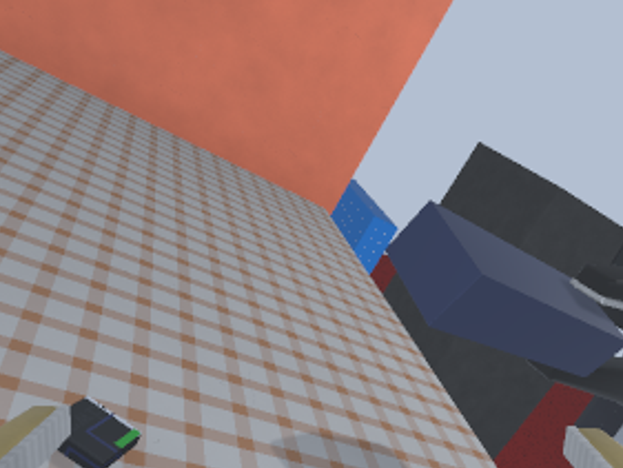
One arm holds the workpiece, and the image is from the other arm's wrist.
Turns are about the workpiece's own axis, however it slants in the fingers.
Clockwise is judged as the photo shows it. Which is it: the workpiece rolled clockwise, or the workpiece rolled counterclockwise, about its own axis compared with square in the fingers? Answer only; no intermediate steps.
Clockwise
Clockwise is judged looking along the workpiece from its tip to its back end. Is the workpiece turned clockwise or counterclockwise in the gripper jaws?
Clockwise
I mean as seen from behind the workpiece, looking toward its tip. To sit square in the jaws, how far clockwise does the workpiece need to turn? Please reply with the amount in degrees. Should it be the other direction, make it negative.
15
